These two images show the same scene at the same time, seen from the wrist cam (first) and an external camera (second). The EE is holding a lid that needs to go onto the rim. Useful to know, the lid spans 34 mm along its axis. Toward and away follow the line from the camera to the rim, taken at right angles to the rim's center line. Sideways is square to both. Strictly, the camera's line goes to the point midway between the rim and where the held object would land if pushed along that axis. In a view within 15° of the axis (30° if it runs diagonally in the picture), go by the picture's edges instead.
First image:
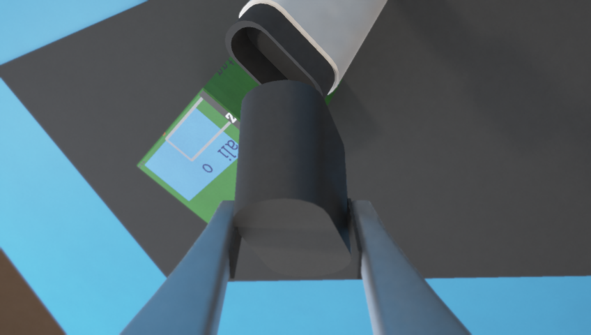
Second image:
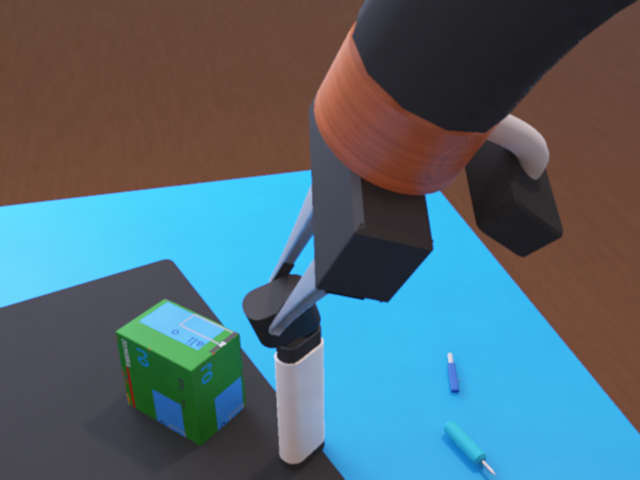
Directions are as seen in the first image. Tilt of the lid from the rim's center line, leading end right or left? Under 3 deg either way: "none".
left
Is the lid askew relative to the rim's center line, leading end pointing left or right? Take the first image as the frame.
left
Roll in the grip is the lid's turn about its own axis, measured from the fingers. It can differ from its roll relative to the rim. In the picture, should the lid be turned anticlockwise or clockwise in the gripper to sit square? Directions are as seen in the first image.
clockwise
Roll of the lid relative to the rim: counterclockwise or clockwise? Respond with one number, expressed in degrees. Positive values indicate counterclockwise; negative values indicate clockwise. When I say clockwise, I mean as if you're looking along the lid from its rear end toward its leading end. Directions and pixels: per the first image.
-32.9
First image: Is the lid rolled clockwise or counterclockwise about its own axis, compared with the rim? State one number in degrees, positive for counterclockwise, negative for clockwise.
-32.9
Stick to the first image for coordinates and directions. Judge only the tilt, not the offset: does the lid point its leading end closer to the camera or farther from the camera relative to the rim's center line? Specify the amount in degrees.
closer, 0.8 deg
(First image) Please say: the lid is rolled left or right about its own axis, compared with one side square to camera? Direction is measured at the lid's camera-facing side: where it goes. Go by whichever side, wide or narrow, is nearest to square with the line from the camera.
left
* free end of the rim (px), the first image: (274, 70)
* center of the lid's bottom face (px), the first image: (295, 130)
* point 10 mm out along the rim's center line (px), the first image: (259, 89)
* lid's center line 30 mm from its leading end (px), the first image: (295, 228)
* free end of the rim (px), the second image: (298, 334)
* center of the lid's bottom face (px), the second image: (289, 326)
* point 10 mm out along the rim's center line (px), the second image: (298, 321)
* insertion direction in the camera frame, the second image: [0.01, 0.85, 0.52]
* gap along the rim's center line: 1.67 cm
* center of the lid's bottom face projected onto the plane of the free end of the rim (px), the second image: (290, 348)
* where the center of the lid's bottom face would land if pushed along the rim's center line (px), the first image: (316, 95)
